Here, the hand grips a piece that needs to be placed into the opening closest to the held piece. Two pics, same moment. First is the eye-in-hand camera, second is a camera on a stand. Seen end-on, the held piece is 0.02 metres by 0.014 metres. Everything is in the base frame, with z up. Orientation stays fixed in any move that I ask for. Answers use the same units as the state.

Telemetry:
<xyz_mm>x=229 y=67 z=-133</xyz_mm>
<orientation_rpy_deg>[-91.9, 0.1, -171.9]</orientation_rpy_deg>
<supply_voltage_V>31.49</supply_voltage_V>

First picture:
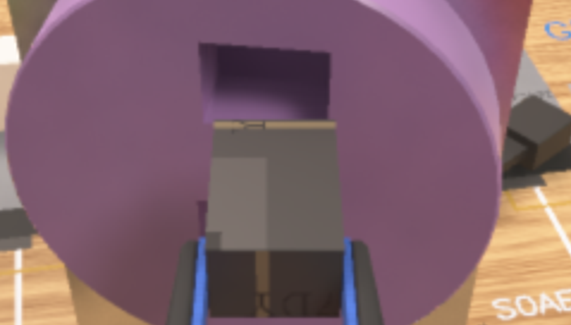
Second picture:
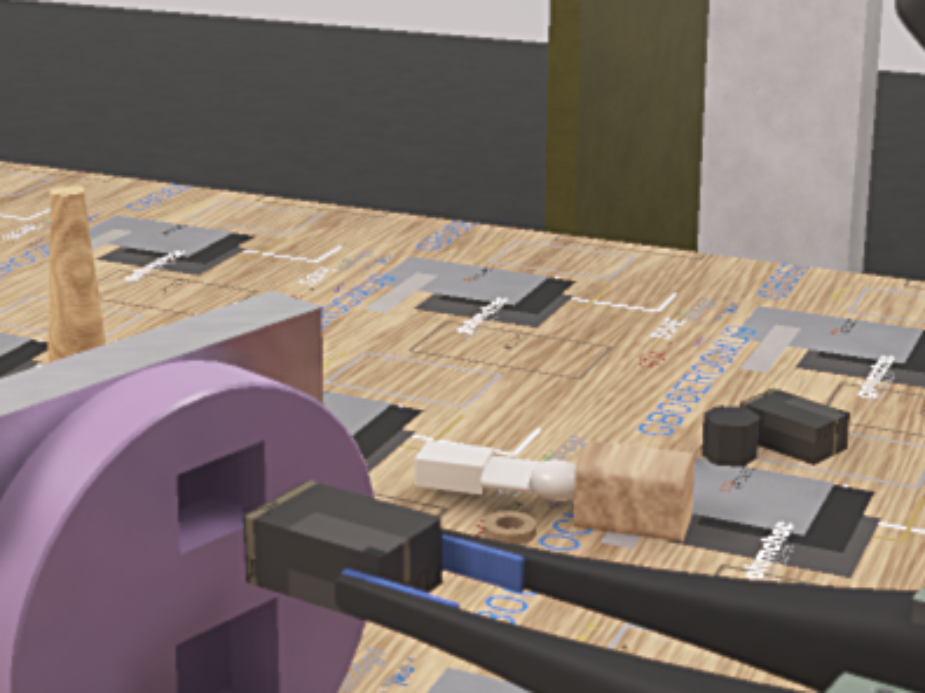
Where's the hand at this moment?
x=229 y=67 z=-133
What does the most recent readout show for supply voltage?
31.49 V
